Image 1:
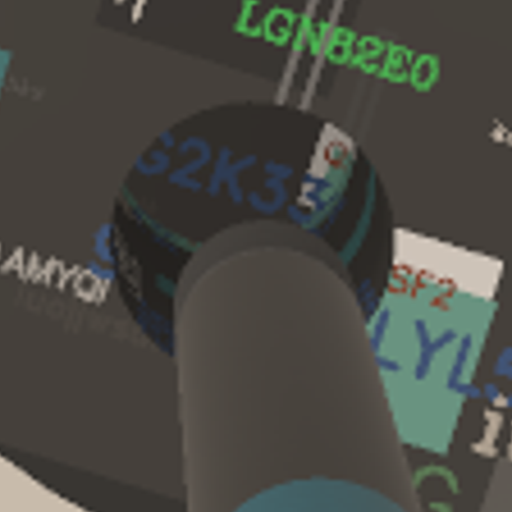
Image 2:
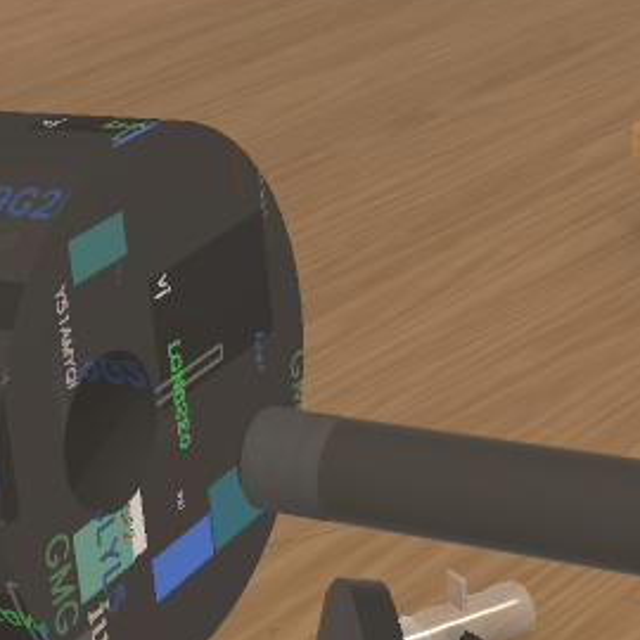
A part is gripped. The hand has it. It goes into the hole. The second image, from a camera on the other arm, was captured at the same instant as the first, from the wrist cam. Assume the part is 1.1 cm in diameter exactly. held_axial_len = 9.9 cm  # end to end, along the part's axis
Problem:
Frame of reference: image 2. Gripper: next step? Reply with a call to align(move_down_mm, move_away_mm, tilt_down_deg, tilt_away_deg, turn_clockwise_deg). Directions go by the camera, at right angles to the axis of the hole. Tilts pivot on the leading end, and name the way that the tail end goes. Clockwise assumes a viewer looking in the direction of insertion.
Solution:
align(0.0, 0.0, 0, 0, 0)
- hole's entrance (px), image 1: (252, 242)
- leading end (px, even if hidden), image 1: (264, 306)
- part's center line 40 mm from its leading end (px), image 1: (298, 488)
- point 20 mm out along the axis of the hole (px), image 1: (265, 311)
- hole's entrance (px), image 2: (112, 433)
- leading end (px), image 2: (258, 456)
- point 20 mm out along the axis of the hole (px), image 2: (270, 458)
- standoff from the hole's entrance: 19 mm
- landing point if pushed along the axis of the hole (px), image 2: (112, 433)
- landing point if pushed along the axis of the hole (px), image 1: (252, 242)
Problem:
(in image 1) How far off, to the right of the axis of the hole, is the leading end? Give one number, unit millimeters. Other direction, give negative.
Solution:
0
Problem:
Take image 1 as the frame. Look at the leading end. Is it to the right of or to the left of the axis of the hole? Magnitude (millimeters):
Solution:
0 mm
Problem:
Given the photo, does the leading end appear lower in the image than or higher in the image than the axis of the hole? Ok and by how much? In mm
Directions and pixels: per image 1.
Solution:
0 mm
